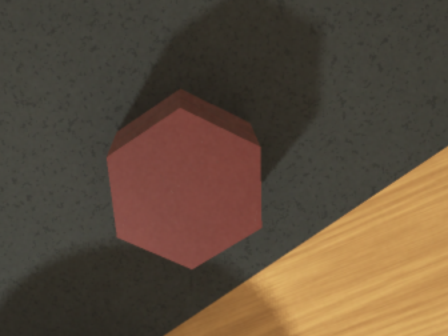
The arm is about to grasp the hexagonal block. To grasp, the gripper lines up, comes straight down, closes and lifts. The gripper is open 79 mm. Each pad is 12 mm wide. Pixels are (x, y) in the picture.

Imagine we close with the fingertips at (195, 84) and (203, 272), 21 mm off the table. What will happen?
It's held firmly, and lifts cleanly.
